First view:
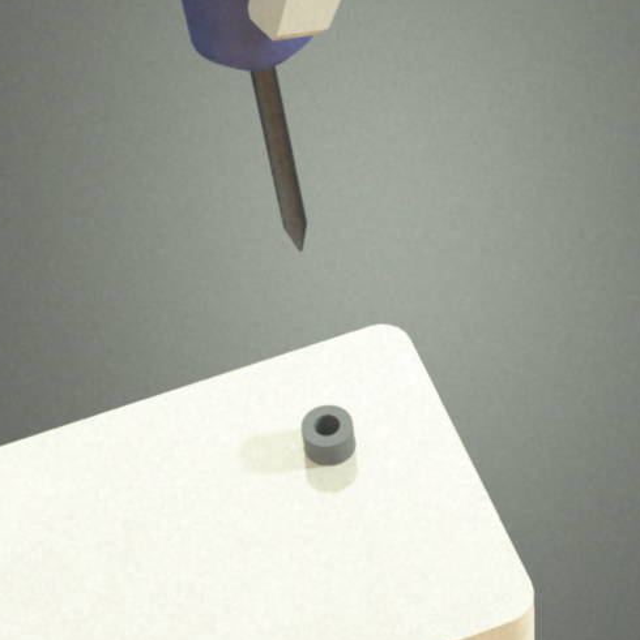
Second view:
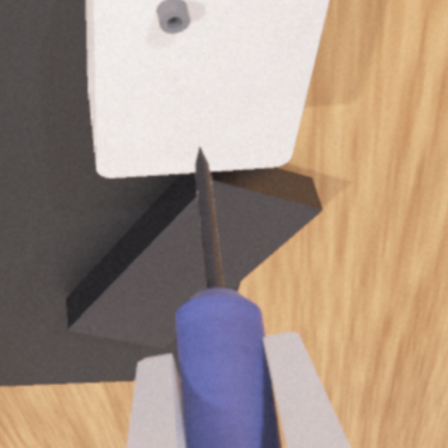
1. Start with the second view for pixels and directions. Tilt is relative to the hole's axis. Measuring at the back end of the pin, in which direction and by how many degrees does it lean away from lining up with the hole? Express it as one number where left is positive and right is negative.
+5°
